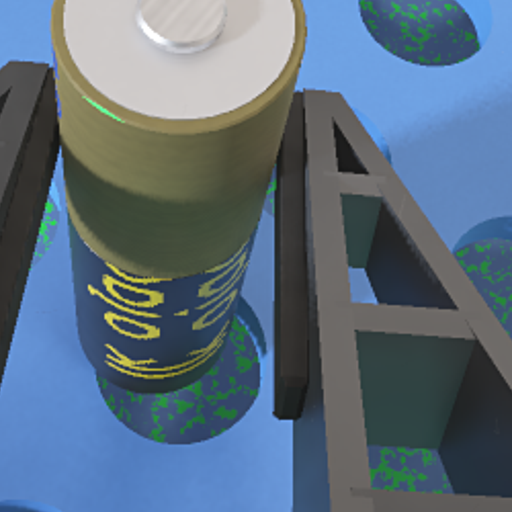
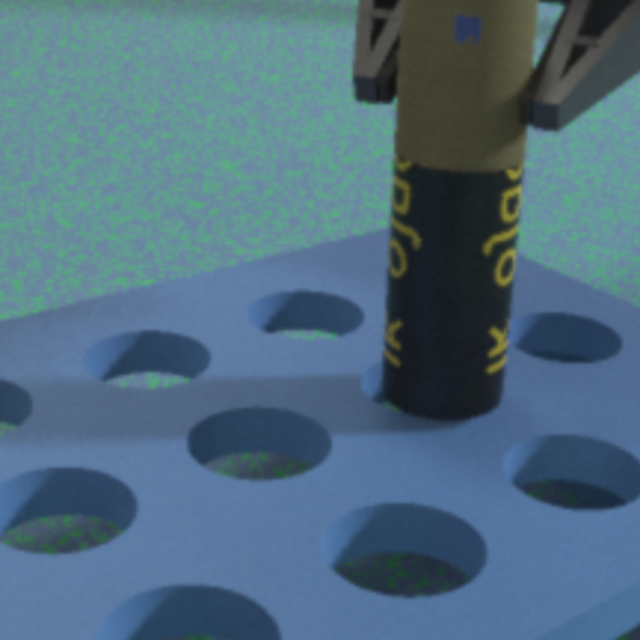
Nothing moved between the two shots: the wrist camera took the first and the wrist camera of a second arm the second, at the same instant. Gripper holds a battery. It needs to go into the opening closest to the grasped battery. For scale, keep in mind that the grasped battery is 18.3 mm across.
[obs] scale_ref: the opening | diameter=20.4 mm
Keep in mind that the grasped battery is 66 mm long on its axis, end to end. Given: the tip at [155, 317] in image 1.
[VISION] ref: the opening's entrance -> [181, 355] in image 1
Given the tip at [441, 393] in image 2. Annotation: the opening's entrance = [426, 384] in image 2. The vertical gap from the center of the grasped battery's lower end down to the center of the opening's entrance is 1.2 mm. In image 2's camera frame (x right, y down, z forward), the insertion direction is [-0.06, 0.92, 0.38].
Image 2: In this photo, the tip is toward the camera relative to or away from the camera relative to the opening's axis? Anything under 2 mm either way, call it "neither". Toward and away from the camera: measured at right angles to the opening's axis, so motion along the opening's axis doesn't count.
toward
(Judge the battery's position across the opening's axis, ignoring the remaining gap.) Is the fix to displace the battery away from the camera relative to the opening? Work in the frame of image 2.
Yes
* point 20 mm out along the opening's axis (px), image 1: [189, 297]
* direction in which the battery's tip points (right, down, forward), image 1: [-0.15, 0.55, 0.82]
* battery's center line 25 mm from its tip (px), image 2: [453, 236]
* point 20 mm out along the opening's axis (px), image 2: [435, 263]
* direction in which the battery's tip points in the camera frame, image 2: [-0.06, 0.92, 0.38]
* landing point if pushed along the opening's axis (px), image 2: [441, 400]
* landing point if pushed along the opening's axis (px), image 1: [154, 320]
